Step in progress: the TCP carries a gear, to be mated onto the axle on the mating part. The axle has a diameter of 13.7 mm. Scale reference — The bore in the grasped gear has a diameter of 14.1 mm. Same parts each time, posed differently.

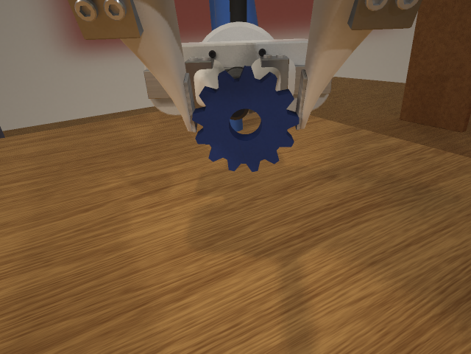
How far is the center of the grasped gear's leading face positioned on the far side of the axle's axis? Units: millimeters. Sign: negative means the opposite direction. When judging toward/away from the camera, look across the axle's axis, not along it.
2.1
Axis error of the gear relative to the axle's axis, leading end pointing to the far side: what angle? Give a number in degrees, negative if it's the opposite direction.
0
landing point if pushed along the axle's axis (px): [245, 112]
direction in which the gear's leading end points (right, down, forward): [0.03, -0.48, 0.88]
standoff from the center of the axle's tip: 11.3 mm

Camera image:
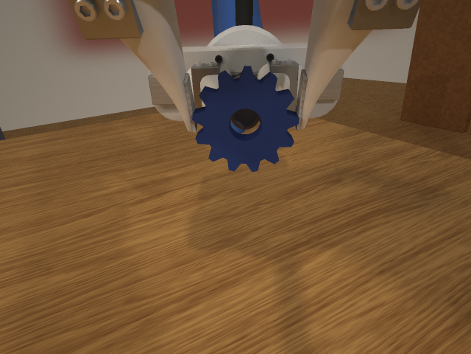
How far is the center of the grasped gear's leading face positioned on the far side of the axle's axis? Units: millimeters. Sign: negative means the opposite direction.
0.0
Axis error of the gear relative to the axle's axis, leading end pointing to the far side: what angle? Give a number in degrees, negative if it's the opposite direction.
0
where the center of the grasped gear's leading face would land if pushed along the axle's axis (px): [245, 116]
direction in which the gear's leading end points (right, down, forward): [0.03, -0.48, 0.88]
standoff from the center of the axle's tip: 3.7 mm

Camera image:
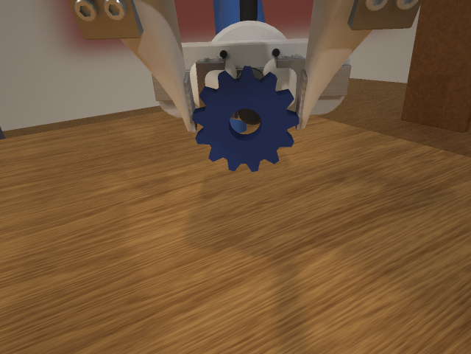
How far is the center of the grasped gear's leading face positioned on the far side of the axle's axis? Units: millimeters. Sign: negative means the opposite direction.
2.9
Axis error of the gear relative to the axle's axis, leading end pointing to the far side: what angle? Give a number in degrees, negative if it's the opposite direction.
0
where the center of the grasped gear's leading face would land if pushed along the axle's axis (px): [245, 118]
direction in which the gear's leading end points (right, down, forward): [0.03, -0.48, 0.88]
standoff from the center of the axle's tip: 1.5 mm

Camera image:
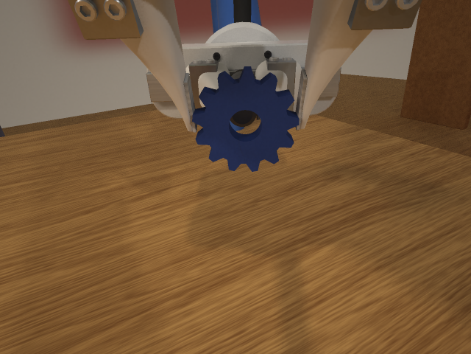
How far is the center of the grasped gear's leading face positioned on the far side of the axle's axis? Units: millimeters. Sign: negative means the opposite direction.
0.7
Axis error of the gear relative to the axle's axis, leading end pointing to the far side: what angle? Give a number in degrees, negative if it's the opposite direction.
-2
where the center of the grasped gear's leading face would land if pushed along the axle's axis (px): [245, 115]
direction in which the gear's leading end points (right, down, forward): [0.02, -0.52, 0.85]
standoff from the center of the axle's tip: 5.6 mm

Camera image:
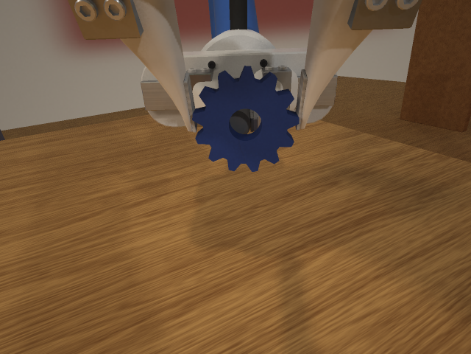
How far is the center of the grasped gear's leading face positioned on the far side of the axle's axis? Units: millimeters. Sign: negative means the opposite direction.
-3.6
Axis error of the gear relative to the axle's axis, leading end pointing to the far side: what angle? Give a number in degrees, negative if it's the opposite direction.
0
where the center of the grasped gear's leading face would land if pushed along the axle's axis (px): [245, 119]
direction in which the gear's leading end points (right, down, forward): [0.03, -0.48, 0.88]
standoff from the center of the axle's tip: 0.2 mm

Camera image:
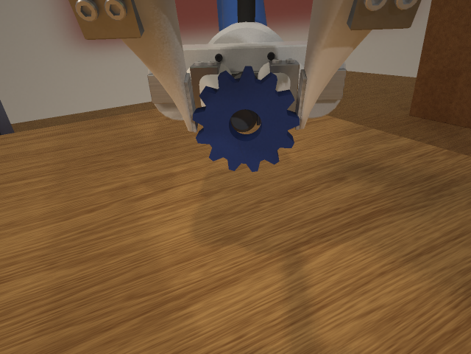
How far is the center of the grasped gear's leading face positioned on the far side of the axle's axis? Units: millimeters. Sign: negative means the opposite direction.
-0.6
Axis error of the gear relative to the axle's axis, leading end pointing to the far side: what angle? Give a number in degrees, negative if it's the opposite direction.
0
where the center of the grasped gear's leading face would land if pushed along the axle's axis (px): [246, 118]
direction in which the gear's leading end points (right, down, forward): [0.07, -0.50, 0.86]
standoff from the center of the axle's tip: 1.2 mm

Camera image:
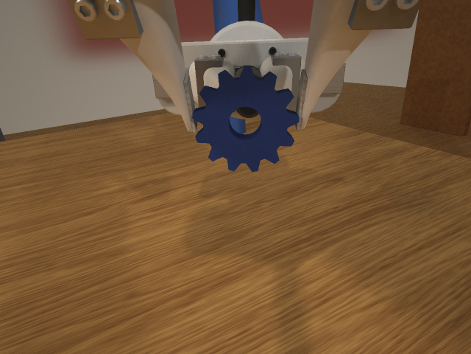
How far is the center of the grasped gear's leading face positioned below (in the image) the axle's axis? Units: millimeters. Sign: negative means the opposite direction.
4.7
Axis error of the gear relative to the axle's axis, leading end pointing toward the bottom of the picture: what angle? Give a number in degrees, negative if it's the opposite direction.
3
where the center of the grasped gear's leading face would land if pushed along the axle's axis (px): [245, 114]
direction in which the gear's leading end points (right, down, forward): [0.03, -0.41, 0.91]
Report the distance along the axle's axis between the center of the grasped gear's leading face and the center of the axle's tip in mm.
Can't tell exactly when looking along the axis: about 1 to 16 mm. A look from the side would settle it.

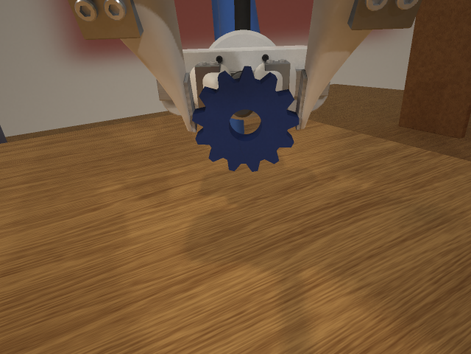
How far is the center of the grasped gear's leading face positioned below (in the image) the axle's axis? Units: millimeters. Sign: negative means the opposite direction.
-0.4
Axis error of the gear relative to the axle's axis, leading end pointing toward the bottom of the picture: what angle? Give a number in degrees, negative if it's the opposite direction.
-3
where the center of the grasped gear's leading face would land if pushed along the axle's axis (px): [245, 105]
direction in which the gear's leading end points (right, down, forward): [0.02, -0.50, 0.86]
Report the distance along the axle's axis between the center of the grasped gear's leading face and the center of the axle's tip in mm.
Can't tell exactly when looking along the axis: about 20 to 37 mm. A look from the side would settle it.
